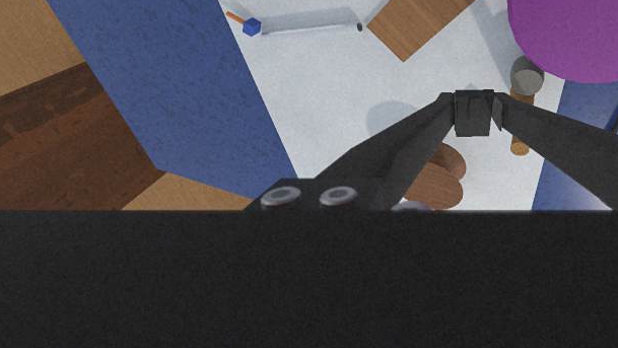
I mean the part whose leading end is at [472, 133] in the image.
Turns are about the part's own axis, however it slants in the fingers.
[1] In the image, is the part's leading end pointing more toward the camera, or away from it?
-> Away

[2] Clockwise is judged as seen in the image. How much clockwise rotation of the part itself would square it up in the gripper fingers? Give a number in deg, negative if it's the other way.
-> +2
